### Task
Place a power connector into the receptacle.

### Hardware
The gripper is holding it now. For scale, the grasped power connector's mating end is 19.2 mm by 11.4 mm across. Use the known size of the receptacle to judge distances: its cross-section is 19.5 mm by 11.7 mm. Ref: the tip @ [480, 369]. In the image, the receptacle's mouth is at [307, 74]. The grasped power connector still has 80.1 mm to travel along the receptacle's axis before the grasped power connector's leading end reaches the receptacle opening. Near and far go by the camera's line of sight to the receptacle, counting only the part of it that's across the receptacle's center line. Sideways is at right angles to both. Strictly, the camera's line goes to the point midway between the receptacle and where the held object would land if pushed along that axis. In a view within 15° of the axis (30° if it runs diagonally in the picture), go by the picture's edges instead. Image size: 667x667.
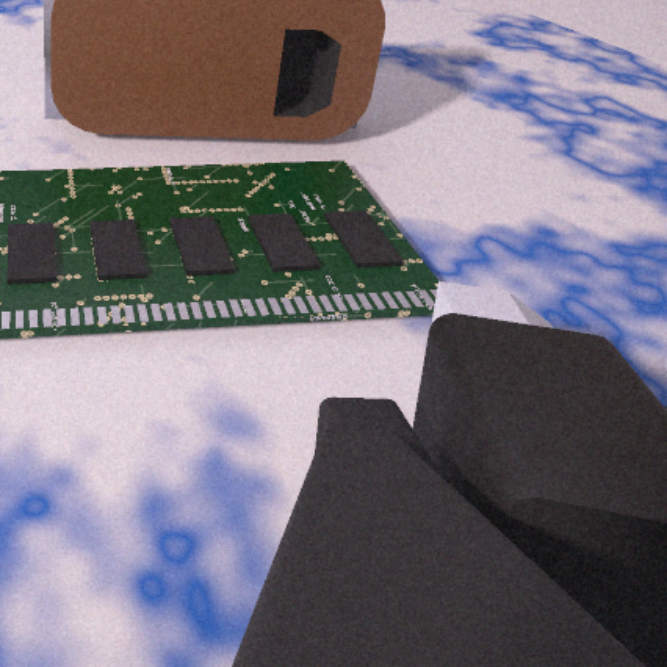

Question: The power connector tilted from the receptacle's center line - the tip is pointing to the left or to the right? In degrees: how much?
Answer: Right, 3 degrees
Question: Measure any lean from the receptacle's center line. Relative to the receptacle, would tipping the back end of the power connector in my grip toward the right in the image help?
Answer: Yes
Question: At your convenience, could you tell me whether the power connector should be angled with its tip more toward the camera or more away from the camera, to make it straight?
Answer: Toward
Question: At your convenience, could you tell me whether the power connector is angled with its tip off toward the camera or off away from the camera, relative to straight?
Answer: Away
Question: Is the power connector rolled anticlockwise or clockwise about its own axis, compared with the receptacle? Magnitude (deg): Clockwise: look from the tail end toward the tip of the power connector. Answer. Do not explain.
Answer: 0 degrees
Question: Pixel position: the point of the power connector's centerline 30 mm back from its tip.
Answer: [587, 603]
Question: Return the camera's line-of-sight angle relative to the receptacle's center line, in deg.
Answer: 28 degrees
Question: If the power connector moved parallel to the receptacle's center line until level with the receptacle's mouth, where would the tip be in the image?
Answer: [306, 74]
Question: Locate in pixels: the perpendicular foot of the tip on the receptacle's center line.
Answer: [482, 369]
